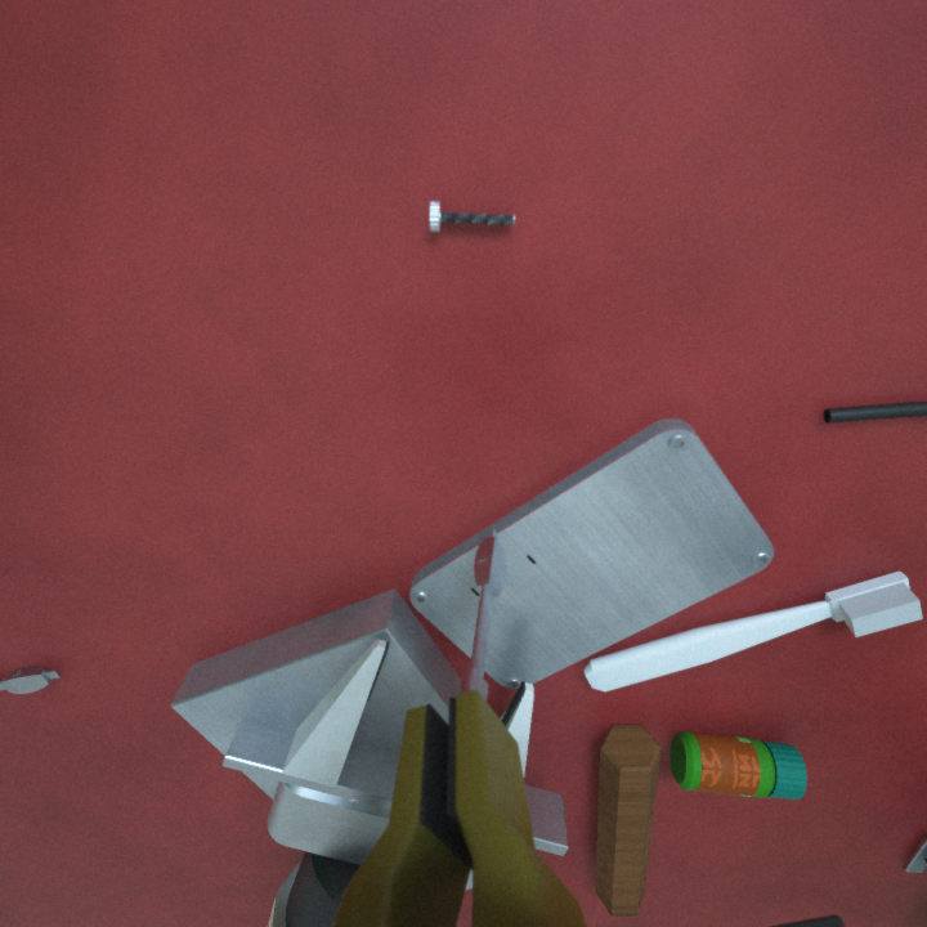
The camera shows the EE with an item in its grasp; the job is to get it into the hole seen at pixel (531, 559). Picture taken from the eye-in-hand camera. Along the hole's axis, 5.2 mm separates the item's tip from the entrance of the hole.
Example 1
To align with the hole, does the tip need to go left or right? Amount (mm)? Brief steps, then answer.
Tip at [495, 533], hole at [531, 559]
Gap along the axis ≈ 5.2 mm
Pushed straight in, it lands at [495, 523]
Its miss has a component of 34.3 px left
Scale that way ≈ 3.01 px/mm
Offset = 34.3 / 3.01 = 11.4 mm
So: 11.4 mm right
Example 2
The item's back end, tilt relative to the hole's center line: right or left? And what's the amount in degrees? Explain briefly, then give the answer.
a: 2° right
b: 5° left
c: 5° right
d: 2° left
Tip at [495, 533]
50 mm back along its center line: [477, 661]
If it were straight, that would be at [495, 654]
The difference has a component of 18.6 px left
At about 4.02 px/mm, that's 18.6 / 4.02 = 4.6 mm
Its back end leans asin(4.6 / 50) = 5° that way, so its tip points right
So: b
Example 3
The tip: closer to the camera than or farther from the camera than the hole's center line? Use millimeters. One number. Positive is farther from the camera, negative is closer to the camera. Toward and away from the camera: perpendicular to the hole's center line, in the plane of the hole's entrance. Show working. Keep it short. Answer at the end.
Tip at [495, 533], hole at [531, 559]
Gap along the axis ≈ 5.2 mm
Pushed straight in, it lands at [495, 523]
Its miss has a component of 37.1 px closer to the camera
Scale that way ≈ 2.41 px/mm
Offset = 37.1 / 2.41 = 15.4 mm
So: -15.4
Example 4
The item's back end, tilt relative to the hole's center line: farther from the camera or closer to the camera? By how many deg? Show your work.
If it were straight, the item would be seen about 37° from end-on
It's seen about 40° from end-on
Its back end leans 40 - 37 = 3° farther from the camera, so its tip points closer to the camera
So: 3° farther
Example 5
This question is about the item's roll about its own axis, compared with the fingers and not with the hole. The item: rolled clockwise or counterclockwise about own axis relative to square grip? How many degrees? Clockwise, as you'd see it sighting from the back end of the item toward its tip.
Can't tell exactly from this view: probably between 21° clockwise and 12° counterclockwise. A closer look or another angle would help.
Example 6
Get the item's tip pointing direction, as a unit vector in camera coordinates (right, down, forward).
[0.13, -0.55, 0.83]
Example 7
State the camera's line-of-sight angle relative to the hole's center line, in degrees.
39
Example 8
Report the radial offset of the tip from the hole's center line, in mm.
19.1
